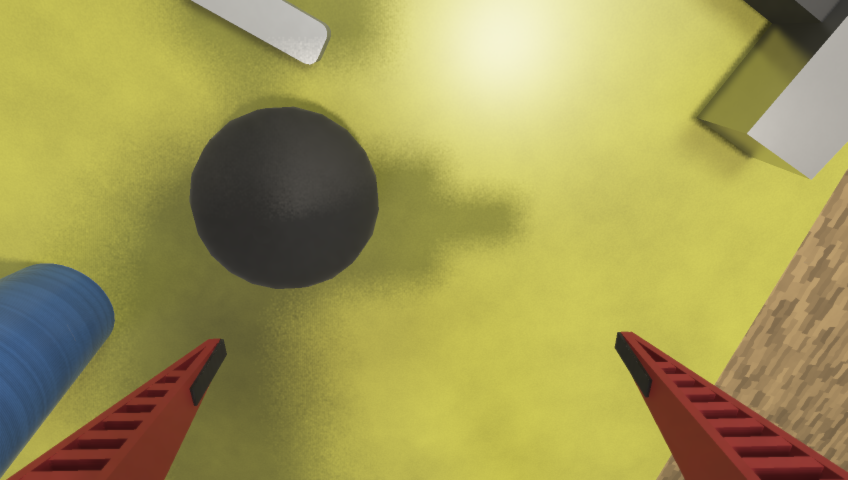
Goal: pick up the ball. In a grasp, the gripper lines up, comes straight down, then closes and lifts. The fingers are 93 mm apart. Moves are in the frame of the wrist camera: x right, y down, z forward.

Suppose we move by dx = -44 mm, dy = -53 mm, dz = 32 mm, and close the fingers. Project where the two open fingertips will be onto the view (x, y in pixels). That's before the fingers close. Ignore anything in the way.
(124, 148) and (430, 144)

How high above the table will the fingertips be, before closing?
46 mm

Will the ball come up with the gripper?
No.

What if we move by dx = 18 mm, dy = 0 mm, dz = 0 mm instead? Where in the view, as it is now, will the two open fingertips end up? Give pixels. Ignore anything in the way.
(303, 346) and (692, 339)

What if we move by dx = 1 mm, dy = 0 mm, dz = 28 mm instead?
(268, 325) and (581, 320)
